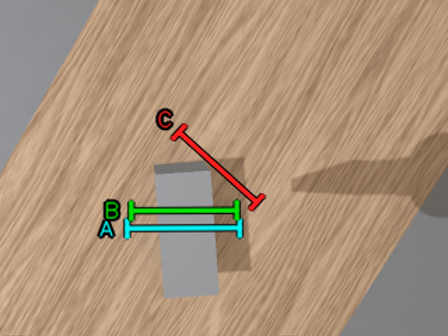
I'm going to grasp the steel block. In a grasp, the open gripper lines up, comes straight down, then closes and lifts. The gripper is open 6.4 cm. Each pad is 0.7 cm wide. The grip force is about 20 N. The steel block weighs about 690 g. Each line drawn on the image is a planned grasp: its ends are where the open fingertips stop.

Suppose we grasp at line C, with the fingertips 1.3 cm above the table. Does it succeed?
No.
